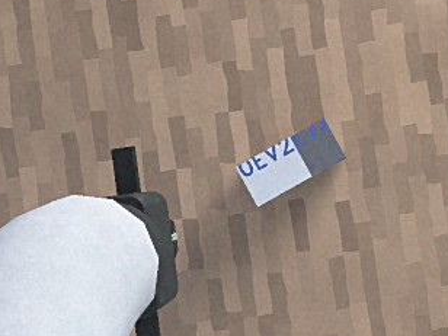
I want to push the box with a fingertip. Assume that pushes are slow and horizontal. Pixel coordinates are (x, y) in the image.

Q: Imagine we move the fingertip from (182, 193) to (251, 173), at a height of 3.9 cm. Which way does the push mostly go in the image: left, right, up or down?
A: right

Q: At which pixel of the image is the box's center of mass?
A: (292, 162)

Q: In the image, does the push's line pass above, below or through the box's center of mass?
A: Through it

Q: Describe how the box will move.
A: It slides along with almost no turn.
